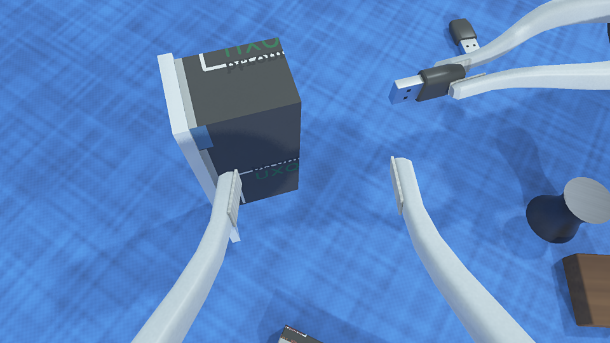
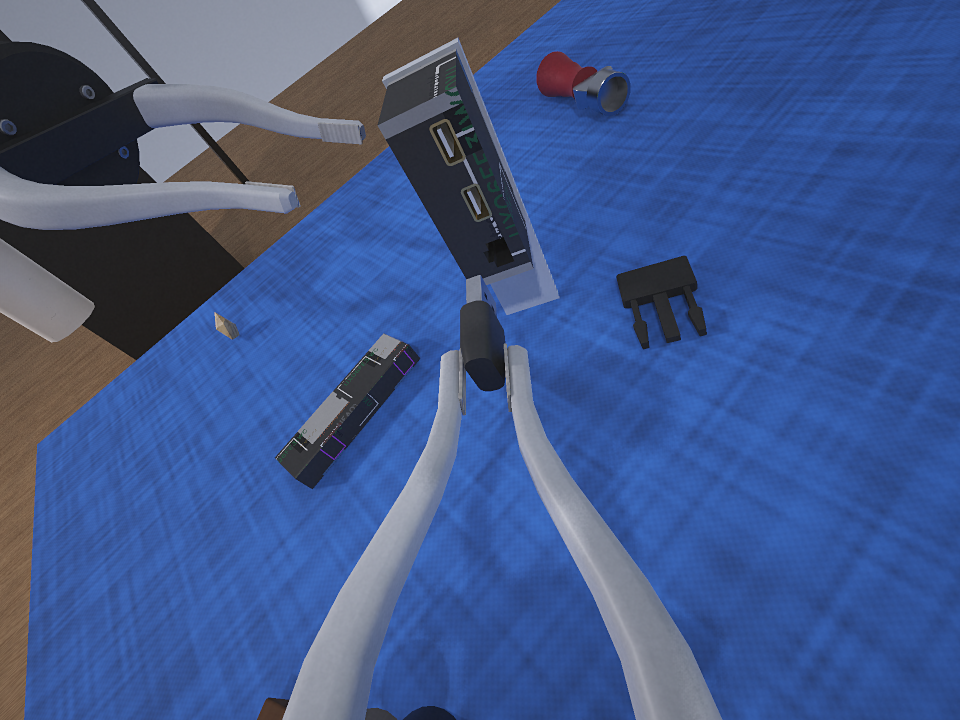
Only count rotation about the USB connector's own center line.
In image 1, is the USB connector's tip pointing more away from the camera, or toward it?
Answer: Toward
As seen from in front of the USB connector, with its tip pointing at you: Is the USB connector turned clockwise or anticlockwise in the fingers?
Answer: Clockwise
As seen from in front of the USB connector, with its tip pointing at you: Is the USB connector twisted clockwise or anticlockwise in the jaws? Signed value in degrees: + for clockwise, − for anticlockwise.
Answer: 17.1
